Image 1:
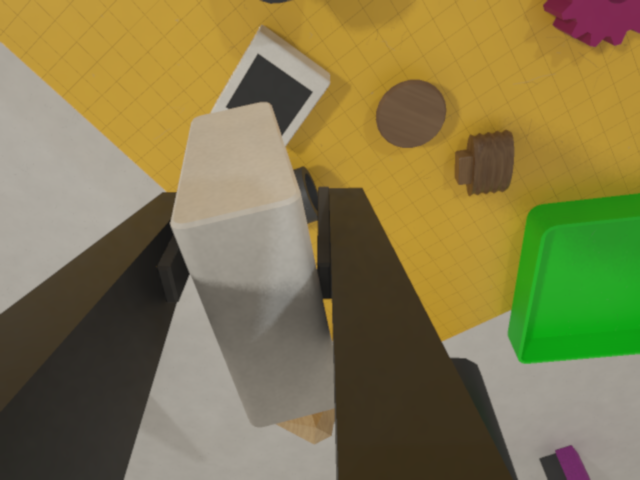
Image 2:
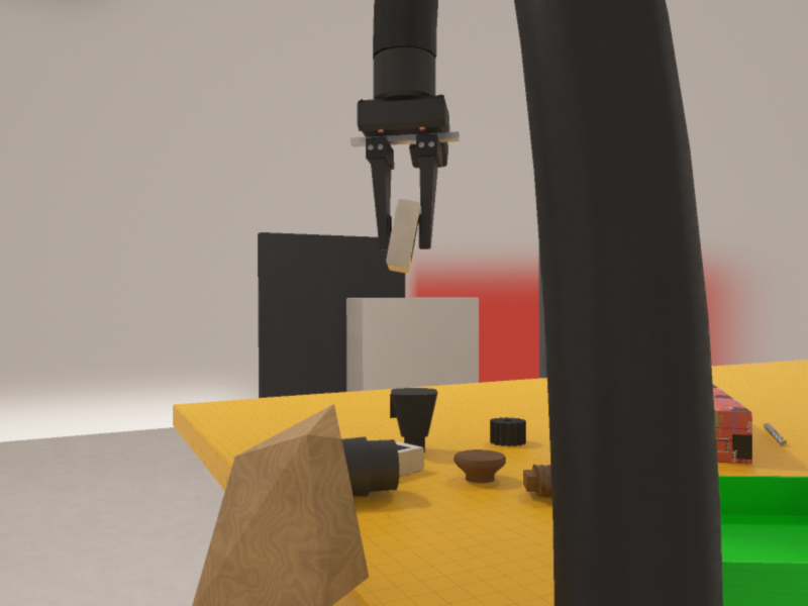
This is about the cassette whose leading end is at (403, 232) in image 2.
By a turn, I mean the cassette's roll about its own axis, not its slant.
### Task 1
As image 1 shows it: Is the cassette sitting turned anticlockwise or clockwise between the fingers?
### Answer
anticlockwise

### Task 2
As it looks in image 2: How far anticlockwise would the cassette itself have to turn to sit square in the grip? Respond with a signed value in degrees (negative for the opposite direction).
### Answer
+11

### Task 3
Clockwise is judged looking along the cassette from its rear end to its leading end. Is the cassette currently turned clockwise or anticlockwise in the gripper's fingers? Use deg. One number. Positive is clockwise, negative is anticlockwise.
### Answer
-11

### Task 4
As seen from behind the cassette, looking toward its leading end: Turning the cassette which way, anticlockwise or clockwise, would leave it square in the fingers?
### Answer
clockwise
